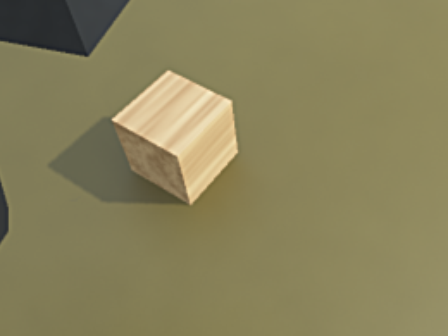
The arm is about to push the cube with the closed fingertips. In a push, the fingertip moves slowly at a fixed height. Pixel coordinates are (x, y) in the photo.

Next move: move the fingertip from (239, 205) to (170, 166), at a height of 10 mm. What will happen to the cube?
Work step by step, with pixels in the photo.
In the photo, it goes mostly left.
The center of mass is at (179, 137). Projected to the push's height, it's at (181, 144).
The push's line passes below the center of mass.
Pushing left, below the center of mass, turns it clockwise.
Answer: It slides, and turns clockwise by about 35° (seen from above).
